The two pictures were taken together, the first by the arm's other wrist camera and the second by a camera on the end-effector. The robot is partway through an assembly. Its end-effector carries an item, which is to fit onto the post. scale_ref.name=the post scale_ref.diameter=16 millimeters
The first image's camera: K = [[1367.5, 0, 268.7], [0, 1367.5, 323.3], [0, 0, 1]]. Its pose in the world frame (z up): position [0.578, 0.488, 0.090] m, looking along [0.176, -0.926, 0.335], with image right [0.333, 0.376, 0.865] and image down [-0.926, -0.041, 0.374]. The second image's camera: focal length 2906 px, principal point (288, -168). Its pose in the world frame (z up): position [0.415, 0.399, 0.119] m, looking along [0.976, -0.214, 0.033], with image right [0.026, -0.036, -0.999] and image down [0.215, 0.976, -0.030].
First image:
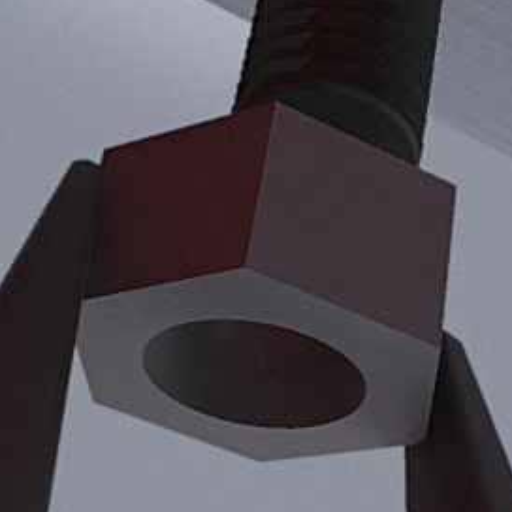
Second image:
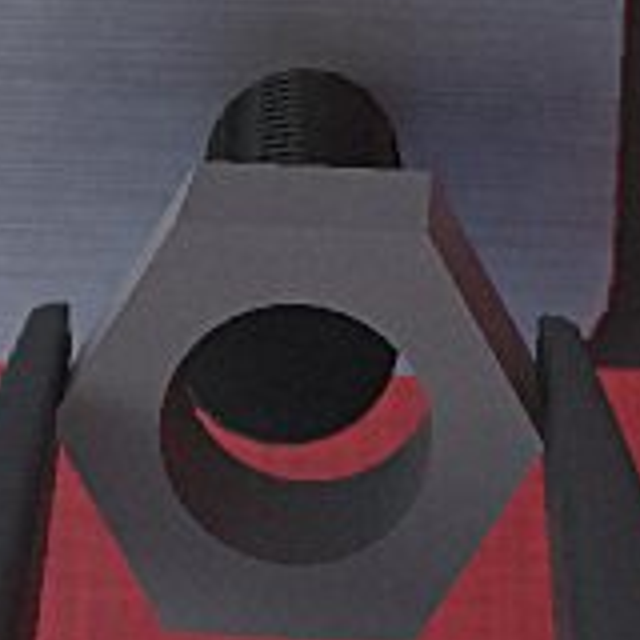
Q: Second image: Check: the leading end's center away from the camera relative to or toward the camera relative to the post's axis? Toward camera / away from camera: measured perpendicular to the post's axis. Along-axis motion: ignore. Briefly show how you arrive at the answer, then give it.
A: The second image: leading end at (308, 359), post at (284, 339)
The first image: leading end at (280, 221), post at (322, 152)
Let g be the gap along the axis, d the offset away from the second image's camera, and s the offset to the right in the second image
s ≈ 1.7 mm
In the second image it looks 1.1 mm out along the axis: 0.34 g + 0.94 d - 0.01 s = 1.1
In the first image it looks 5.8 mm out along the axis: 0.78 g - 0.55 d - 0.29 s = 5.8
Solving: g = 7.1 mm, d = -1.4 mm
Final answer: Toward
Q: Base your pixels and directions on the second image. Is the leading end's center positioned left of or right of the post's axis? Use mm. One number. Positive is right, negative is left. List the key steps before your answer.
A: Leading end at (308, 359), post at (284, 339)
Gap along the axis ≈ 7.0 mm
Pushed straight on, it lands at (312, 321)
Its miss has a component of 25.8 px right
Scale that way ≈ 15.06 px/mm
Offset = 25.8 / 15.06 = 1.7 mm
Final answer: 1.7
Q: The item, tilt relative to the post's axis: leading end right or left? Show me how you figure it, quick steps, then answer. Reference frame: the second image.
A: Leading end at (308, 359)
10 mm back along its center line: (299, 414)
If it were straight, that would be at (303, 417)
The difference has a component of 5.1 px left
At about 16.51 px/mm, that's 5.1 / 16.51 = 0.3 mm
Its tail end leans asin(0.3 / 10) = 2° that way, so its leading end points right
Final answer: Right
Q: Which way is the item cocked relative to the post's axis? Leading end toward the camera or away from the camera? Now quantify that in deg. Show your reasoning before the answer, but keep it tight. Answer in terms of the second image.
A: Leading end at (308, 359)
10 mm back along its center line: (299, 414)
If it were straight, that would be at (303, 417)
The difference has a component of 3.0 px toward the camera
At about 15.64 px/mm, that's 3.0 / 15.64 = 0.2 mm
Its tail end leans asin(0.2 / 10) = 1° that way, so its leading end points away from the camera
Final answer: 1° away
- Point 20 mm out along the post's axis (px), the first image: (282, 369)
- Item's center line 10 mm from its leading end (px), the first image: (261, 334)
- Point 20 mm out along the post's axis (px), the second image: (271, 455)
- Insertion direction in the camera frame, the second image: [0.04, -0.18, 0.98]
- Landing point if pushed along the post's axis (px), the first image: (294, 150)
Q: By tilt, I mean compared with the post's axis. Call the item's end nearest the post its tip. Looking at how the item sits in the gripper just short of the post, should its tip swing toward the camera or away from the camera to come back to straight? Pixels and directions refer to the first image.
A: Its tip should swing 2° away from the camera.
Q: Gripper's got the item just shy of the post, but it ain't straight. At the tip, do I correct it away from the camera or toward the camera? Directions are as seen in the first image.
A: Away
